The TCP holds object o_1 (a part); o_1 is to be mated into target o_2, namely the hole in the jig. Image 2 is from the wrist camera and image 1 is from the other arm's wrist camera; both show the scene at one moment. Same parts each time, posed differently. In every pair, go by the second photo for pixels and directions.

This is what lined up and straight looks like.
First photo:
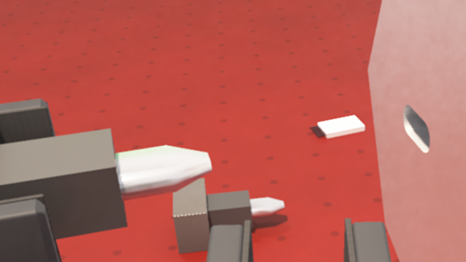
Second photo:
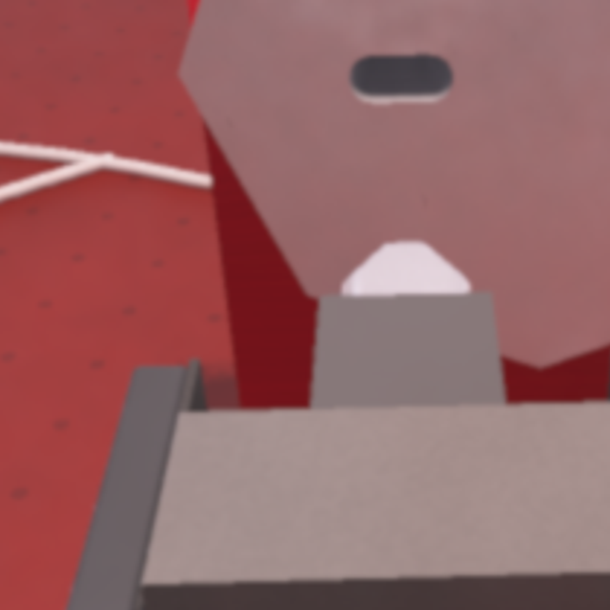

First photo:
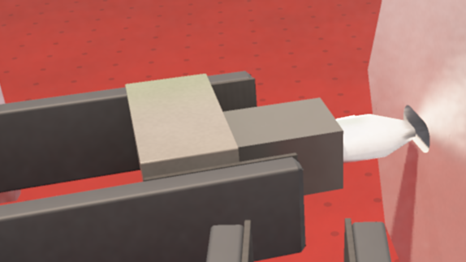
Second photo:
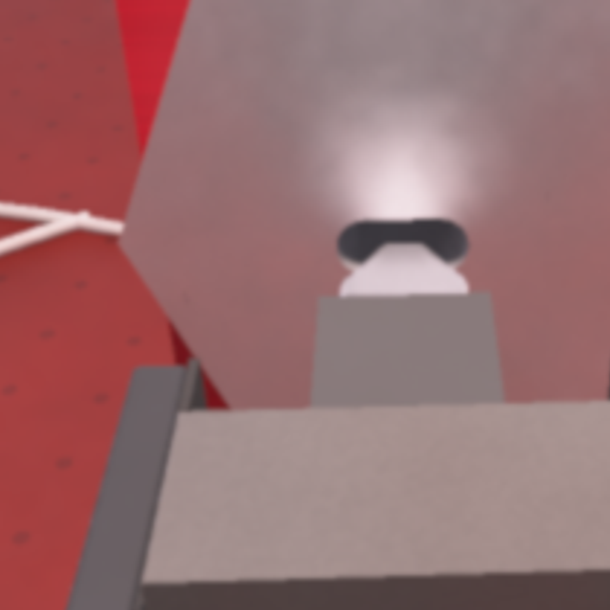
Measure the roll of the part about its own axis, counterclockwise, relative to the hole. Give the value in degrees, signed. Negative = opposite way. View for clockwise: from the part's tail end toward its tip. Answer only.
0
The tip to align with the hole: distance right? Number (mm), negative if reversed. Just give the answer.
0.0
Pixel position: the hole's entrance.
(402, 246)
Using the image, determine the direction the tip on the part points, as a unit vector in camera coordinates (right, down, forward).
[-0.04, -0.58, 0.81]
